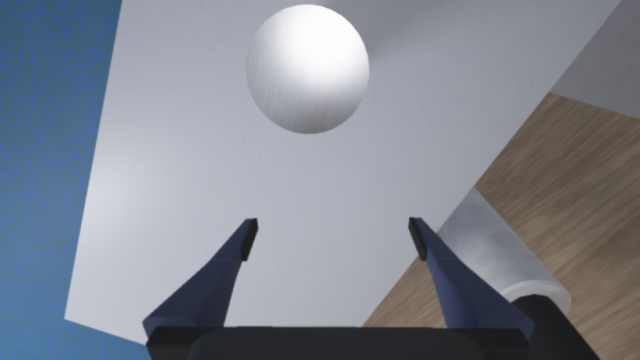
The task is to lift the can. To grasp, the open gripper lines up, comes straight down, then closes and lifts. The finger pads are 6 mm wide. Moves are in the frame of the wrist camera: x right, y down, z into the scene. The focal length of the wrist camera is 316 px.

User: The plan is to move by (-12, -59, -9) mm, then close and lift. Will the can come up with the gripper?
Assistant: No

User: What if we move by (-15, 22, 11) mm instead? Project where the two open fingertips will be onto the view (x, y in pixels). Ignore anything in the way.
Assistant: (230, 264) and (369, 264)

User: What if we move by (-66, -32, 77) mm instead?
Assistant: (185, 161) and (281, 160)
